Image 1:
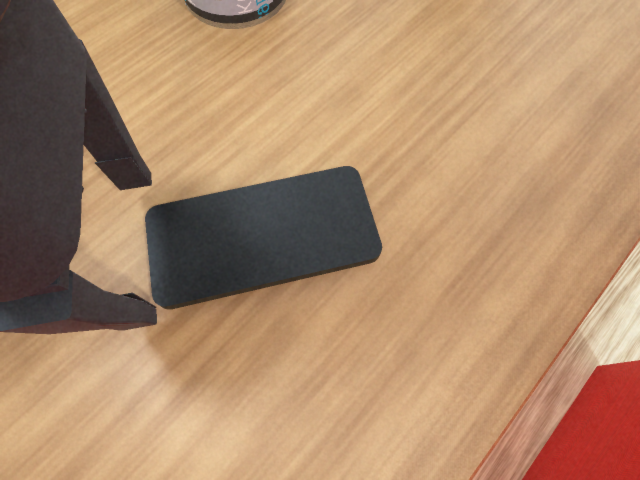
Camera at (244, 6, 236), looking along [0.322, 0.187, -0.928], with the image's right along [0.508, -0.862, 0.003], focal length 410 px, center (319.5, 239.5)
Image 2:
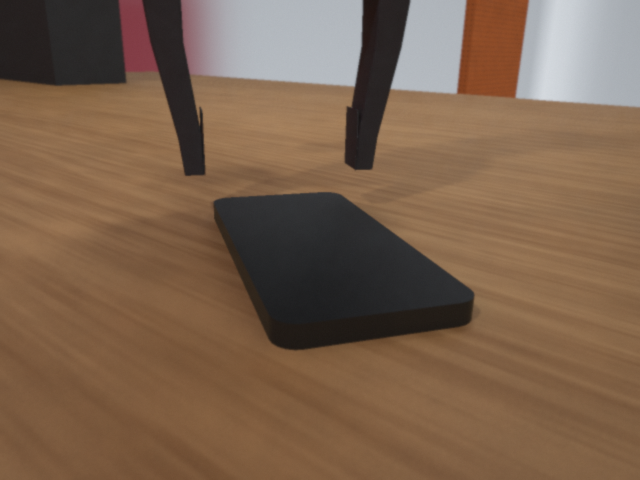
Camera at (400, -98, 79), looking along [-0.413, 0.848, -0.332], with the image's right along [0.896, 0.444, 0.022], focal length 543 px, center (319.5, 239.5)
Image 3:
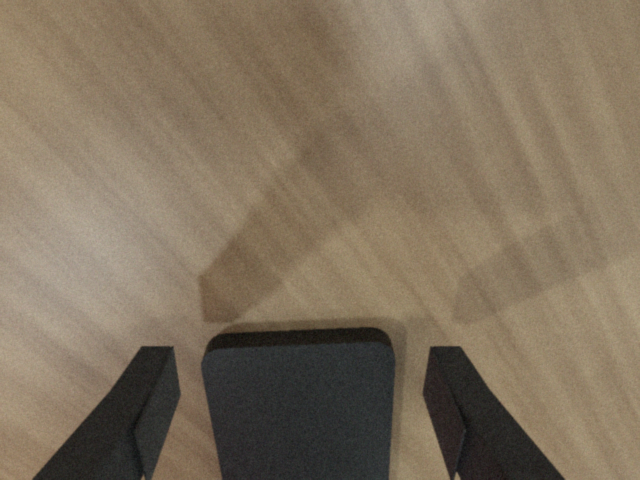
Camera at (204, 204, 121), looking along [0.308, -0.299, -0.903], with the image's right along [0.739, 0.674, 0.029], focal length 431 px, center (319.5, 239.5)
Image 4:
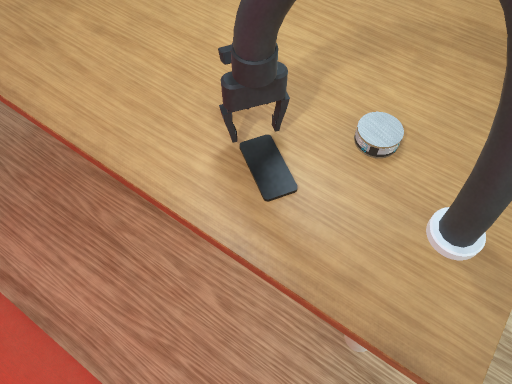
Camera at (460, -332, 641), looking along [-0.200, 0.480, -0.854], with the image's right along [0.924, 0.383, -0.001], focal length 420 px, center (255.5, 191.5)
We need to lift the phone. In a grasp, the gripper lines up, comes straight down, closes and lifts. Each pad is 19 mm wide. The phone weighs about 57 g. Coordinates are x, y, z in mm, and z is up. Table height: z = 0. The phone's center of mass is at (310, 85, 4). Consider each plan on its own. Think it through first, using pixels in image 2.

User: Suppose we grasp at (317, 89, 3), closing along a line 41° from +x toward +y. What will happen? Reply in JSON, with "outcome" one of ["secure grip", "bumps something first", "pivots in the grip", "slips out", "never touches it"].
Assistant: Open fingertips: (244, 255) and (422, 242)
Their height above the table: 3 mm
Way in: a finger hits the phone at (247, 252).
Answer: {"outcome": "bumps something first"}

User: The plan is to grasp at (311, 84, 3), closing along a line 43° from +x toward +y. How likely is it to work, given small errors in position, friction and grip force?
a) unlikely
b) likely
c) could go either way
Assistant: Open fingertips: (224, 258) and (402, 243)
Their height above the table: 3 mm
Way in: clear.
The fingers overlap it by 5 mm from their tips.
Width at the pads: 64 mm
Once gripped, the pads press on it head-on.
Weight: about 57 g
Center of mass: (315, 246), 1 mm horizontally from the middle of where it's gripped
The pads can hold that.
Answer: b

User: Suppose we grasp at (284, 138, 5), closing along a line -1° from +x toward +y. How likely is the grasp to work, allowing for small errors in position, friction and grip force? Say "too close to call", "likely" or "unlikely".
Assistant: Open fingertips: (256, 194) and (387, 216)
Their height above the table: 5 mm
Way in: clear.
The fingers overlap it by 4 mm from their tips.
They meet a corner or a slope.
That's too steep for friction to hold.
Answer: unlikely

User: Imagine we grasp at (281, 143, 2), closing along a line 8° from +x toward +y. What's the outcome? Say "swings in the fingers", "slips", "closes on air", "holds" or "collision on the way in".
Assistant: Open fingertips: (250, 199) and (387, 214)
Their height above the table: 2 mm
Way in: clear.
The fingers overlap it by 6 mm from their tips.
They meet a corner or a slope.
That's too steep for friction to hold.
Answer: slips

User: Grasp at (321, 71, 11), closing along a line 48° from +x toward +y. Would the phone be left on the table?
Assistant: Open fingertips: (225, 258) and (413, 236)
Their height above the table: 11 mm
Way in: clear.
Between the pads: nothing. They close 3 mm short of it.
Answer: Yes.
